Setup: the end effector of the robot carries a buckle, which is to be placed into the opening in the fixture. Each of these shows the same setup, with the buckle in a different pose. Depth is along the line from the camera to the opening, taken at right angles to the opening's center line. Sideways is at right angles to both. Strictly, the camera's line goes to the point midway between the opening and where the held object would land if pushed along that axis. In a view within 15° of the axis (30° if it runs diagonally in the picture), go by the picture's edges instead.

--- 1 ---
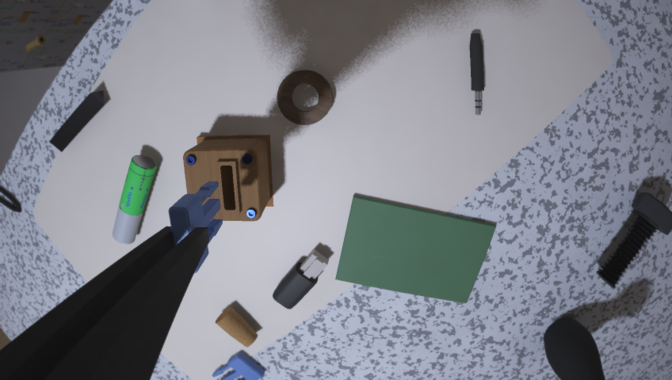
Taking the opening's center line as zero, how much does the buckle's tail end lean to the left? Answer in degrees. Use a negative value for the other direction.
0
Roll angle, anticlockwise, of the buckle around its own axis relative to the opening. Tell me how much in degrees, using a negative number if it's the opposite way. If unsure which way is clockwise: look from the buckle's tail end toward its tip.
0
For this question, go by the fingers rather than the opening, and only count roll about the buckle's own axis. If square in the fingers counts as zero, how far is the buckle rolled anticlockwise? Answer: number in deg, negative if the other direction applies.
0
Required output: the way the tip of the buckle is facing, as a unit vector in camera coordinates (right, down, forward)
[0.00, -0.31, 0.95]

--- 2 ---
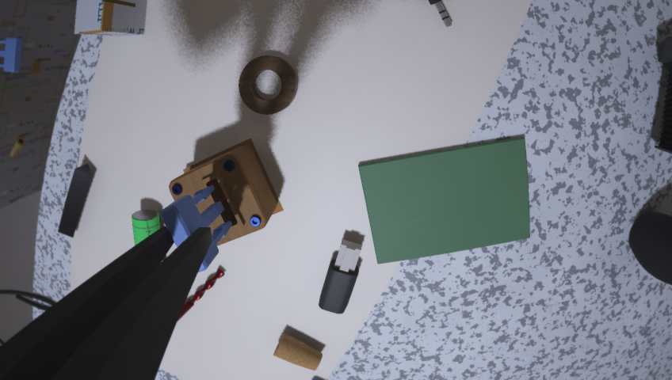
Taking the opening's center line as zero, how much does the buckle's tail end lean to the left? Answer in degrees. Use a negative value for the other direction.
0
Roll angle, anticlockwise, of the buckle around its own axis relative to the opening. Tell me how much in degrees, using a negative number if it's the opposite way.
0
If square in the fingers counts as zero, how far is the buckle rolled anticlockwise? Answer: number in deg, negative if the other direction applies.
+22
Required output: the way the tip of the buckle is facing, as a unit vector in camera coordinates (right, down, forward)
[0.02, -0.26, 0.96]

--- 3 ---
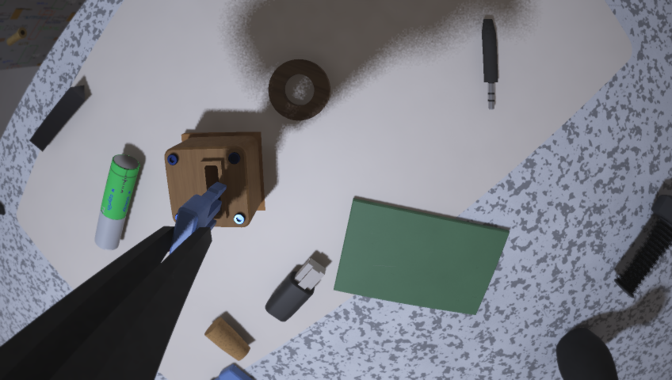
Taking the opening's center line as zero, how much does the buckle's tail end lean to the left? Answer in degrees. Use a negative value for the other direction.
+1
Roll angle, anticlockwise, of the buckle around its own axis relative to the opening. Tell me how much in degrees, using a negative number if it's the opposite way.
-21
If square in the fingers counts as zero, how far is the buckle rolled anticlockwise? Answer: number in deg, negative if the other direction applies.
-21
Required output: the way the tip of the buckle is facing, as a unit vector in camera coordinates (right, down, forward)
[0.02, -0.31, 0.95]

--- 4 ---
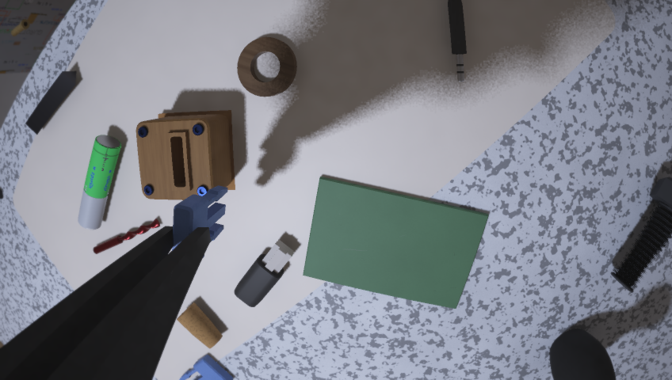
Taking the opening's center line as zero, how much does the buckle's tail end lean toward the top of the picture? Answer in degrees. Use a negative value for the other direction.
+1
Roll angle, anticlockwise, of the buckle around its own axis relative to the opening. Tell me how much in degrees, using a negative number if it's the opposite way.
-11
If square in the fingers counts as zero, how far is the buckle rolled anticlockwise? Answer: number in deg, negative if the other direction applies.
-11
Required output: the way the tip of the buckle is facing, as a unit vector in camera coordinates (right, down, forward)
[0.07, -0.25, 0.97]

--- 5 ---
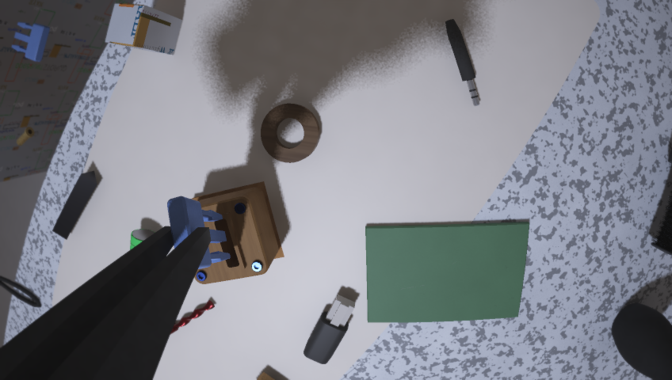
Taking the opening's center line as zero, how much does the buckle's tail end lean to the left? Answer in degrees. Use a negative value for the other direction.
+2
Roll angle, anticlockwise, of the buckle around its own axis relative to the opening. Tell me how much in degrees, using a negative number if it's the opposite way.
+1
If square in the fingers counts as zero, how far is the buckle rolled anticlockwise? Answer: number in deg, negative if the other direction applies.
+14
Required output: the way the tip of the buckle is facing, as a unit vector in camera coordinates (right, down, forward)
[0.07, 0.16, 0.99]

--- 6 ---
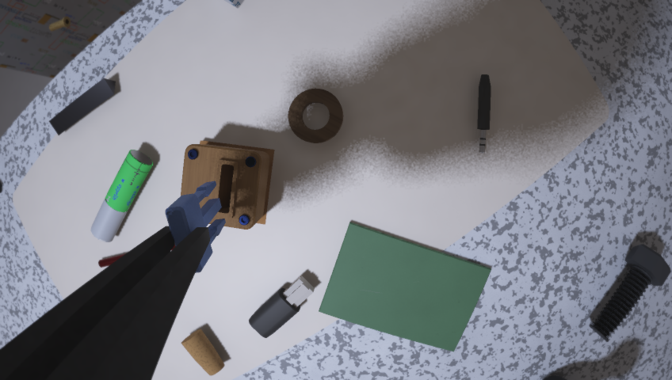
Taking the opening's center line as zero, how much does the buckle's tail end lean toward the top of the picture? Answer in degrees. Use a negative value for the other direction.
-11
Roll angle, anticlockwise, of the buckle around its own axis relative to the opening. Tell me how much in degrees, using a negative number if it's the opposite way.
+16
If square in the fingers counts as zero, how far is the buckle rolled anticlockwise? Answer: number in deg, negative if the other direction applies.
+8
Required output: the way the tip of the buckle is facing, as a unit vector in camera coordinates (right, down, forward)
[0.00, -0.31, 0.95]

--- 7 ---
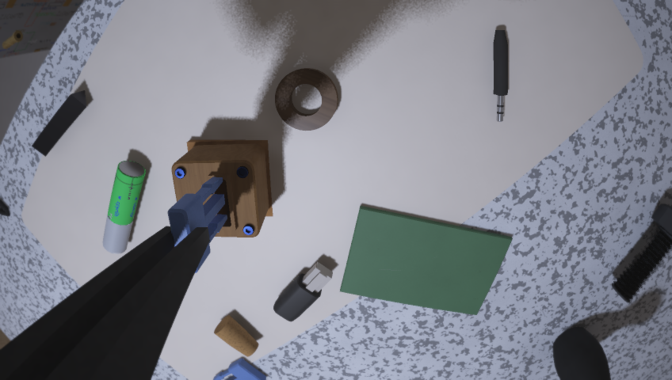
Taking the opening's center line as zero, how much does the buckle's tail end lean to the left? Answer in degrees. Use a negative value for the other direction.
+4
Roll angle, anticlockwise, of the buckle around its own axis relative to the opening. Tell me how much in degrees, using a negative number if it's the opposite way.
0
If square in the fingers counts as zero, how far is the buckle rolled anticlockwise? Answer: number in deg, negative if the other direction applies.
0
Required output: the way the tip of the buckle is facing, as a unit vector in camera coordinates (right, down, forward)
[0.07, -0.37, 0.92]

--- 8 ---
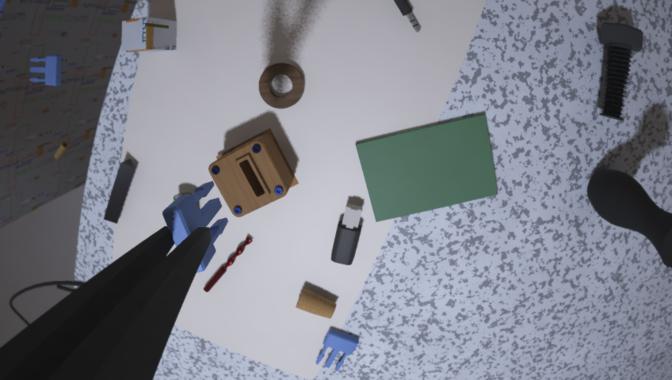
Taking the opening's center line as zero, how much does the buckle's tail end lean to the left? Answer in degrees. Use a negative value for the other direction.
-1
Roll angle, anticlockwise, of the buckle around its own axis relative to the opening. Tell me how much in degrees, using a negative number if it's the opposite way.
-11
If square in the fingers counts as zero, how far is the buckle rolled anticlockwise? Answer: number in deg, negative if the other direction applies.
+15
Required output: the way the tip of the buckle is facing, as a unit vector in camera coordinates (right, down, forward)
[0.00, -0.31, 0.95]
